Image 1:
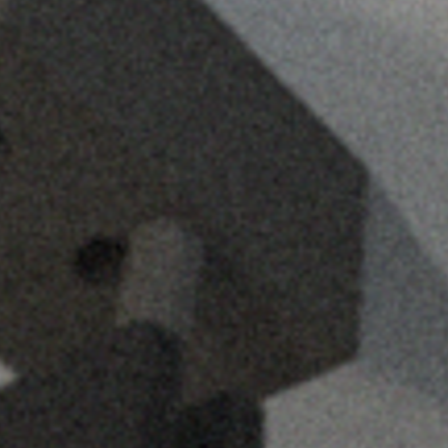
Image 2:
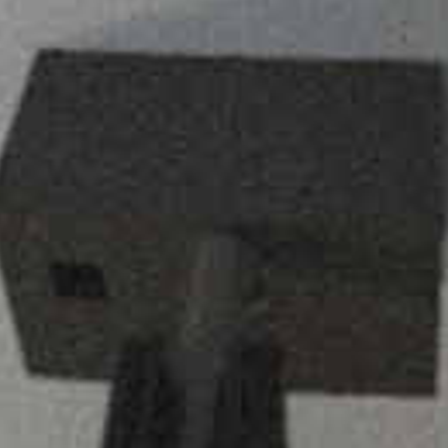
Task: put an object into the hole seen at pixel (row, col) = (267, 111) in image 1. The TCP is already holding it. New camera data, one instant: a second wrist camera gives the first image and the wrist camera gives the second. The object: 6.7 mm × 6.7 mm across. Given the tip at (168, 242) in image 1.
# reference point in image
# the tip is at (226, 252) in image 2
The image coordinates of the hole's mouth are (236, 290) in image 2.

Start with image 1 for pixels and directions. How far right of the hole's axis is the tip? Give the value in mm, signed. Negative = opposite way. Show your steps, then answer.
Tip at (168, 242), hole at (111, 267)
Gap along the axis ≈ 1.2 mm
Pushed straight in, it lands at (169, 233)
Its miss has a component of 51.0 px right
Scale that way ≈ 10.27 px/mm
Offset = 51.0 / 10.27 = 5.0 mm
=> 5.0
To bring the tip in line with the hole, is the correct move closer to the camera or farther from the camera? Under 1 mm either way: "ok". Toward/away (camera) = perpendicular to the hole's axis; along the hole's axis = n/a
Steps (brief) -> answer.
Image 1: tip at (168, 242), hole at (111, 267)
Image 2: tip at (226, 252), hole at (236, 290)
Let g be the gap along the axis, d the offset away from image 1's camera, and s the offset to the right in image 1
s ≈ 5.0 mm
In image 1 it looks -3.6 mm out along the axis: 0.72 g + 0.69 d - 0.01 s = -3.6
In image 2 it looks -1.7 mm across the axis (right is positive): 0.77 d + 0.64 s = -1.7
Solving: g = 1.2 mm, d = -6.4 mm
=> Farther
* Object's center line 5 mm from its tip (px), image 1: (161, 279)
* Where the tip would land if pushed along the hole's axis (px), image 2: (227, 244)
